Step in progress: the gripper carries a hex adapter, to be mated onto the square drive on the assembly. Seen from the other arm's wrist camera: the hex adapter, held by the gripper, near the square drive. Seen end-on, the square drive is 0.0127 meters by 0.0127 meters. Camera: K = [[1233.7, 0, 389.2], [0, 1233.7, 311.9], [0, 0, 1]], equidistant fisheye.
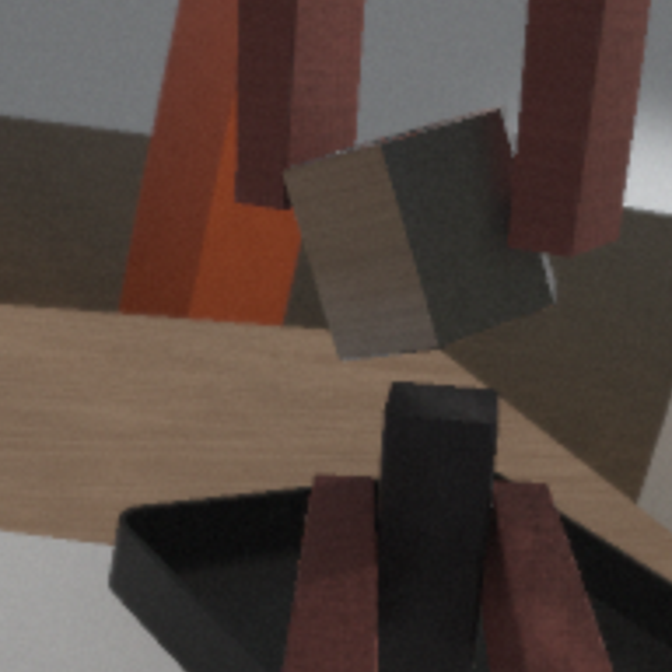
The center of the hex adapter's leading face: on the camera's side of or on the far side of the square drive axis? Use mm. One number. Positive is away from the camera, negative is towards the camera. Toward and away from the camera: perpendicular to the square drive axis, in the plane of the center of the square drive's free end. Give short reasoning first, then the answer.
Leading end at (451, 321), square drive at (443, 401)
Gap along the axis ≈ 8.0 mm
Pushed straight on, it lands at (446, 387)
Its miss has a component of 13.8 px away from the camera
Scale that way ≈ 2.6 px/mm
Offset = 13.8 / 2.6 = 5.3 mm
=> 5.3

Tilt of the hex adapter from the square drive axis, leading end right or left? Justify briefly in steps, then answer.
Leading end at (451, 321)
20 mm back along its center line: (403, 154)
If it were straight, that would be at (465, 149)
The difference has a component of 61.5 px left
At about 8.85 px/mm, that's 61.5 / 8.85 = 6.9 mm
Its rear end leans asin(6.9 / 20) = 20° that way, so its leading end points right
=> Right

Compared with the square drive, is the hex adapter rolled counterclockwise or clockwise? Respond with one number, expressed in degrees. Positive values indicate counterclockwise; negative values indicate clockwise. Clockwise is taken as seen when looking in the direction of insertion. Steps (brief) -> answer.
Across its leading end, its midline runs from (365, 333) to (548, 307)
Matched to the square drive, that would run from (341, 351) to (563, 291)
So it's rolled about 33° clockwise
=> -33

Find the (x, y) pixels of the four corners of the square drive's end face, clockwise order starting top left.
(392, 380), (499, 389), (499, 424), (382, 413)

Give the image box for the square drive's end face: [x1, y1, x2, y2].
[382, 380, 499, 424]

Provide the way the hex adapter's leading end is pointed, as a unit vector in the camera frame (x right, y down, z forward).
[0.28, 0.95, 0.16]
